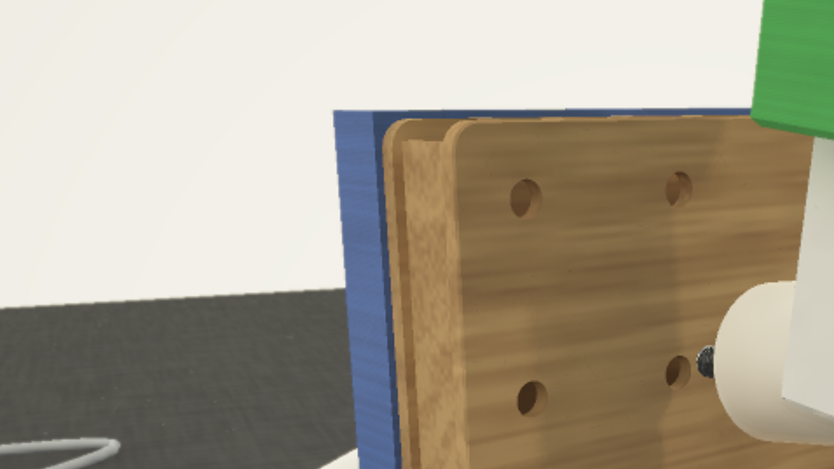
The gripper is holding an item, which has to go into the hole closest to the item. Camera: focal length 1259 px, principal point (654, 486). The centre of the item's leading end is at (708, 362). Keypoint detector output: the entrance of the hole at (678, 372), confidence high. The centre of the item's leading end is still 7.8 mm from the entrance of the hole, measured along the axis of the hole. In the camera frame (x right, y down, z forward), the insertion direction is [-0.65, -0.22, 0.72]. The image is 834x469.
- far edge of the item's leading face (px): (720, 364)
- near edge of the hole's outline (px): (666, 370)
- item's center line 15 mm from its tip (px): (760, 362)
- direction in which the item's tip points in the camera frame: [-0.58, -0.08, 0.81]
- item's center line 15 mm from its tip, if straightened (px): (766, 374)
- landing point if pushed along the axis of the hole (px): (679, 355)
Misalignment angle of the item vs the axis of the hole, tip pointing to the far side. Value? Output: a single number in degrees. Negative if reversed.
7.2
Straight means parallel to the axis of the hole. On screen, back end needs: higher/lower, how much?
Lower, 7.3°
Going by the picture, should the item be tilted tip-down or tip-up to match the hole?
tip-up
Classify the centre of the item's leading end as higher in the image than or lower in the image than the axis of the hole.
higher
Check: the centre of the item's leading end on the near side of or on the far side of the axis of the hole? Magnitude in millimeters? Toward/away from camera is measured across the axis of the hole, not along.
near side, 0.6 mm
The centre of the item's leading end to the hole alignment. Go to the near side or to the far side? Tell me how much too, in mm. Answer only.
far side, 0.6 mm
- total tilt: 10.2°
